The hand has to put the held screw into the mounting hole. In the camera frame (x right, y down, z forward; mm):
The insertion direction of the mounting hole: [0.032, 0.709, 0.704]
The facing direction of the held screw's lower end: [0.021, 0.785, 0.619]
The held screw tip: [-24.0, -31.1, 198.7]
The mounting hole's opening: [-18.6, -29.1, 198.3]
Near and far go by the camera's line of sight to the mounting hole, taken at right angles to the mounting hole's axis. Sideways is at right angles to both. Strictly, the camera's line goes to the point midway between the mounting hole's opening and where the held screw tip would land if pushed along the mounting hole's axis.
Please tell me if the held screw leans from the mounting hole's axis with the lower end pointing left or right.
Left
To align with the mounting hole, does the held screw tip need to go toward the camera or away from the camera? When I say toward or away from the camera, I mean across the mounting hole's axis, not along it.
Toward
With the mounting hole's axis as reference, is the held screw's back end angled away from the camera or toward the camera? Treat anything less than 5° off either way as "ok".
Away
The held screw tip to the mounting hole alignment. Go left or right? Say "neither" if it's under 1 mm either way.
Right
